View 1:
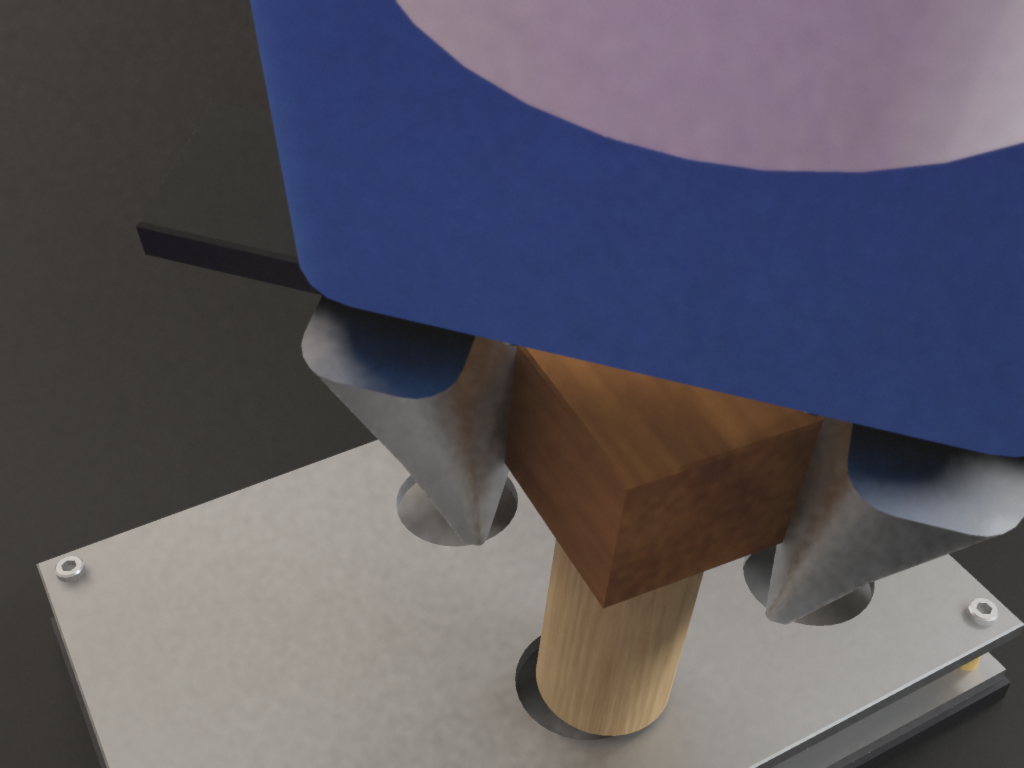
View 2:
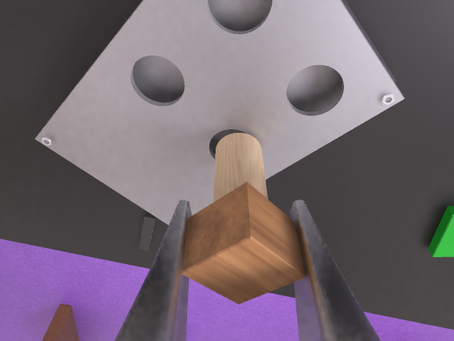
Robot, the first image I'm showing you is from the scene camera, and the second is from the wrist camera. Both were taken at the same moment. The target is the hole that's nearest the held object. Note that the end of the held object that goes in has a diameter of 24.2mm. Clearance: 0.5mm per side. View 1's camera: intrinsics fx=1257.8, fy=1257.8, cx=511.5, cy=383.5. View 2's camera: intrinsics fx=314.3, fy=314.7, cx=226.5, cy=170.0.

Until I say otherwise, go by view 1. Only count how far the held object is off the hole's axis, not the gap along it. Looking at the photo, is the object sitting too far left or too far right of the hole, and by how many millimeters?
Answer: Too far right, 3 mm

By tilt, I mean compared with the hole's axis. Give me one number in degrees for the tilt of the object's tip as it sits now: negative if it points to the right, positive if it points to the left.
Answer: +4.8°

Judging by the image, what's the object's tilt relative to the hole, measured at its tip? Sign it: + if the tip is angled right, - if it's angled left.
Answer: -4.8°
